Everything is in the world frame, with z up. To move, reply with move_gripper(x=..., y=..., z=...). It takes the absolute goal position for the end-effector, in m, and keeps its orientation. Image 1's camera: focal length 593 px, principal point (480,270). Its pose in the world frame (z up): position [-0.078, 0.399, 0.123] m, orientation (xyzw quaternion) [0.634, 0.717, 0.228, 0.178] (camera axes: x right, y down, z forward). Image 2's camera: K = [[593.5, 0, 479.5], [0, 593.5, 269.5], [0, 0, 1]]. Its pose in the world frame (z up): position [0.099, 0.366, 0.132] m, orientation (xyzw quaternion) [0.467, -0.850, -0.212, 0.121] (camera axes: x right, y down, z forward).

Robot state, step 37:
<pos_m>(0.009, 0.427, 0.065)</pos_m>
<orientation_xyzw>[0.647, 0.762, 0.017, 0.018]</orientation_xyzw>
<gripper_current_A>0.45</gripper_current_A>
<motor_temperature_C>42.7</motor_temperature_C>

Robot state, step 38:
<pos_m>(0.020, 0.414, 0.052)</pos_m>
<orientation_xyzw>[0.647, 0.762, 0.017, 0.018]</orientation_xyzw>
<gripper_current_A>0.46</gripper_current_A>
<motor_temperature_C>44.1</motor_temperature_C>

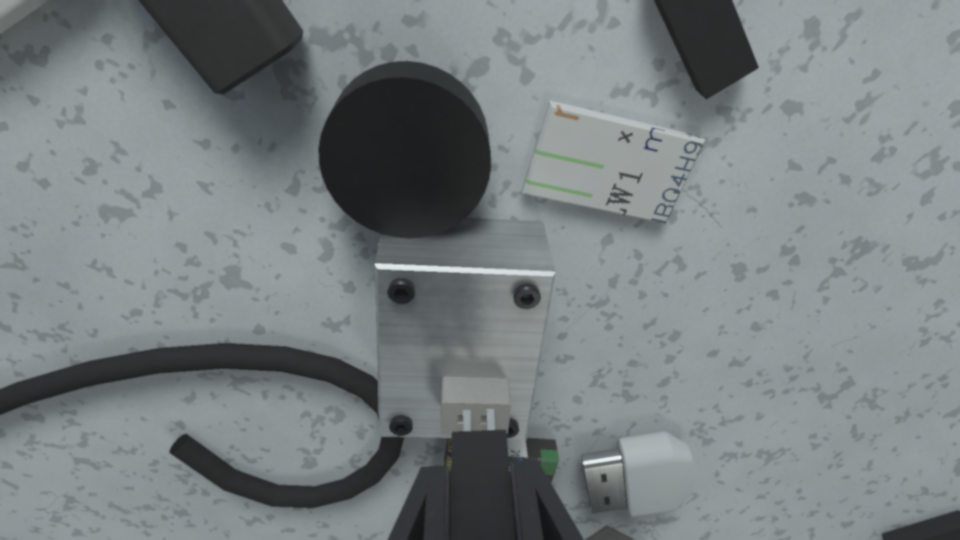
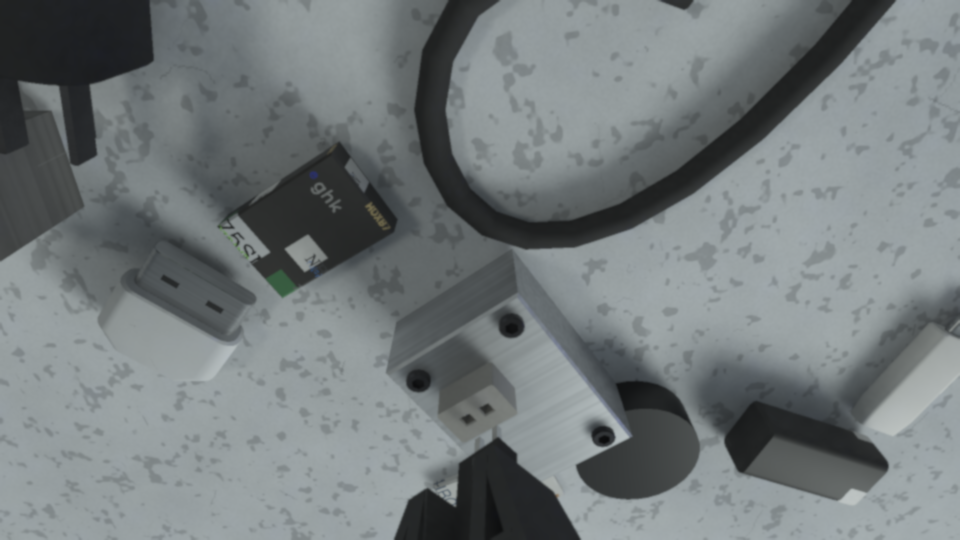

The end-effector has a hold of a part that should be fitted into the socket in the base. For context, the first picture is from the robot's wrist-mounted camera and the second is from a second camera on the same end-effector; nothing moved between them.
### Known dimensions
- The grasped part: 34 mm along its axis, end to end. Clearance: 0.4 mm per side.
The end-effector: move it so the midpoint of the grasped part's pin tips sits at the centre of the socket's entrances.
move_gripper(x=0.025, y=0.414, z=0.050)
